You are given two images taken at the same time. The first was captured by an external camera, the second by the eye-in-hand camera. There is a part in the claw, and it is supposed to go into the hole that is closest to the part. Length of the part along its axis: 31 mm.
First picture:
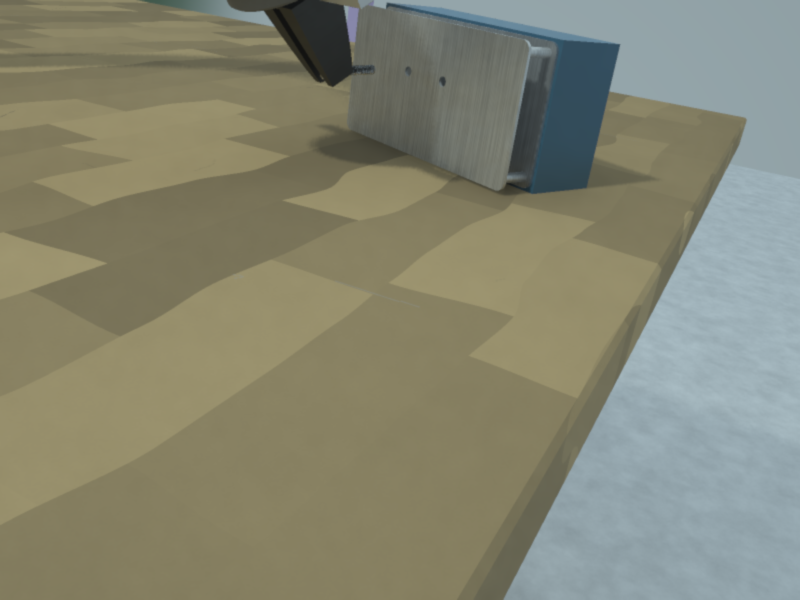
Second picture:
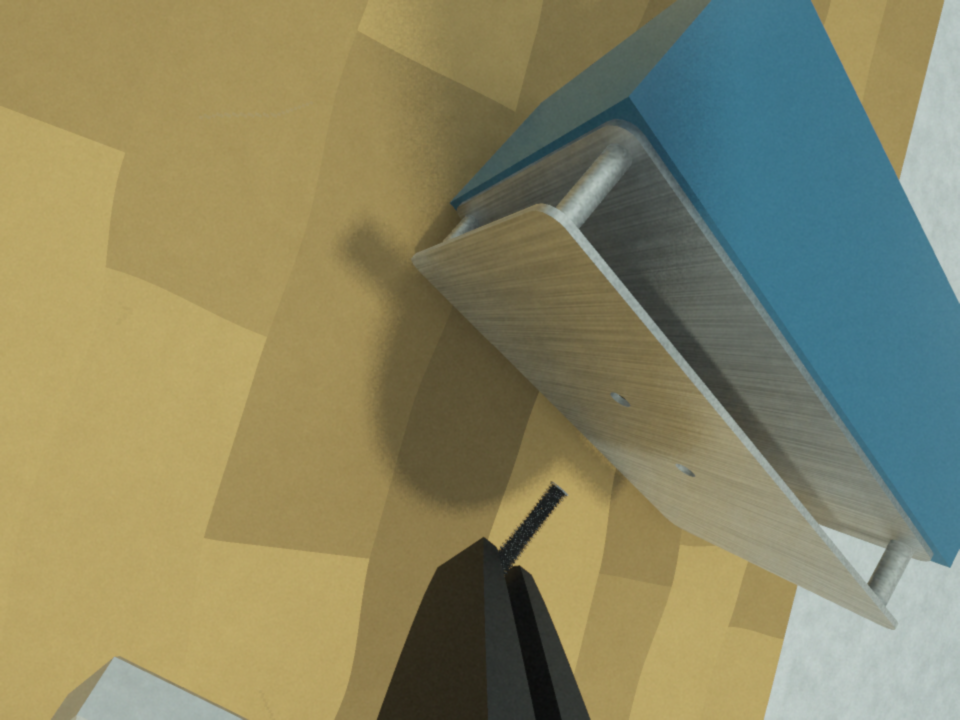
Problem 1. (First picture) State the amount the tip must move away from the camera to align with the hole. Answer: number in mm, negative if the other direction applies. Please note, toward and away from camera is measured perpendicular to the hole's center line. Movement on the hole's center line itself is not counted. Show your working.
The first picture: tip at [372, 69], hole at [408, 71]
The second picture: tip at [560, 488], hole at [620, 399]
Let g be the gap along the axis, d the offset away from the first picture's camera, and s the offset downward in the first picture
s ≈ -0.4 mm
In the first picture it looks 18.5 mm out along the axis: 0.77 g + 0.64 d = 18.5
In the second picture it looks 23.2 mm out along the axis: 0.95 g - 0.14 d + 0.28 s = 23.2
Solving: g = 24.5 mm, d = -0.5 mm
Final answer: 0.5
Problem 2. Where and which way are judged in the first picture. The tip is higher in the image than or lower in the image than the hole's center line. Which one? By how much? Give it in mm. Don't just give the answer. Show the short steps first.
Tip at [372, 69], hole at [408, 71]
Gap along the axis ≈ 24.5 mm
Pushed straight in, it lands at [408, 70]
Its miss has a component of 0.7 px up in the image
Scale that way ≈ 1.93 px/mm
Offset = 0.7 / 1.93 = 0.4 mm
Final answer: 0.4 mm higher
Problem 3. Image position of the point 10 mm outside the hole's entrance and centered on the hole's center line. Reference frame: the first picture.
[393, 70]
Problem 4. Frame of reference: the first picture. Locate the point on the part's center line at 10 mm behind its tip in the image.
[357, 70]
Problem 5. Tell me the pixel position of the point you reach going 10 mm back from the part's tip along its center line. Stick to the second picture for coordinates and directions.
[531, 524]
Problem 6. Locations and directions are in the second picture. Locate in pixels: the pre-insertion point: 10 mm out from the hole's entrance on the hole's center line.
[595, 434]
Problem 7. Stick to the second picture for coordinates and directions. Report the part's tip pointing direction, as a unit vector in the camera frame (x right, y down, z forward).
[0.64, -0.75, 0.16]
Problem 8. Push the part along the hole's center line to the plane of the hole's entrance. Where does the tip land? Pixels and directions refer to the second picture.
[622, 401]
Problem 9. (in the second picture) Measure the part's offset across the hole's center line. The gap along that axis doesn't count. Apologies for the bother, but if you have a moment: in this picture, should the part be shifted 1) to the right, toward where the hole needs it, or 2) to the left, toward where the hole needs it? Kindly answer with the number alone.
2
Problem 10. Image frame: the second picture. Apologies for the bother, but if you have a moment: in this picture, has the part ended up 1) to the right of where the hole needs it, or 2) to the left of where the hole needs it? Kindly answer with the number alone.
1
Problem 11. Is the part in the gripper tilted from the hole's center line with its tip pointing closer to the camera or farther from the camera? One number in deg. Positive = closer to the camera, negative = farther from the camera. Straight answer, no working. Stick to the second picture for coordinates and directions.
3
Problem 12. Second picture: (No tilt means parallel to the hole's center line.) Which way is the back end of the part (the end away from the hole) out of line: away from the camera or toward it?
Away from the camera
